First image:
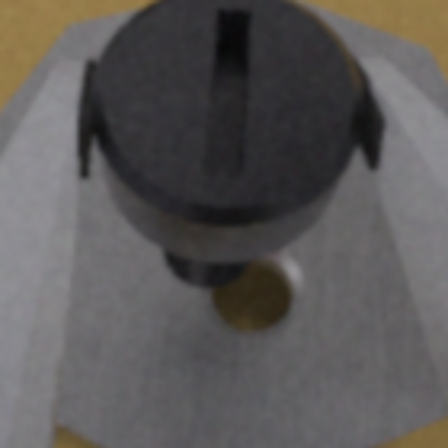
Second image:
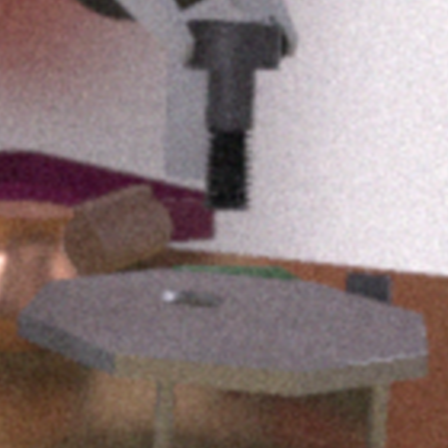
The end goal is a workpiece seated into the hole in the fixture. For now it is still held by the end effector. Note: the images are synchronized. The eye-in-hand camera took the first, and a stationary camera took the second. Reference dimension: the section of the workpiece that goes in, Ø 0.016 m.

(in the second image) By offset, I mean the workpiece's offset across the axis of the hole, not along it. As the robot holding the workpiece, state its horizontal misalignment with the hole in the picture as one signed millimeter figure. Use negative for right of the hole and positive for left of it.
-9 mm

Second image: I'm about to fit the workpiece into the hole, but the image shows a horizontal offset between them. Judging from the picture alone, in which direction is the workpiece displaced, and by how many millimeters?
Right, 9 mm.

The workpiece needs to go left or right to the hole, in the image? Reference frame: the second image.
Left

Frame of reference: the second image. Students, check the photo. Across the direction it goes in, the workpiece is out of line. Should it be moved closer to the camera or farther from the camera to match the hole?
Closer

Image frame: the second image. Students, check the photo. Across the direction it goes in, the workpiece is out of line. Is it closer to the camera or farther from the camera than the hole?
Farther

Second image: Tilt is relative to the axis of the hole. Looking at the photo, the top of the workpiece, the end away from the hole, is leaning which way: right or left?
left

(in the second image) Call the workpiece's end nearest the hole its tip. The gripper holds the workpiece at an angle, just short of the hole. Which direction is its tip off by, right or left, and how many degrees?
Right, 2 degrees

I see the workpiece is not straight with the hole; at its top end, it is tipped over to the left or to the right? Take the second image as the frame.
It is tipped to the left.

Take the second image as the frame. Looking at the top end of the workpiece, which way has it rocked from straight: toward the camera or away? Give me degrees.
Away from the camera, 4°

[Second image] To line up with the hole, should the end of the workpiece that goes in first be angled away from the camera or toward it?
away
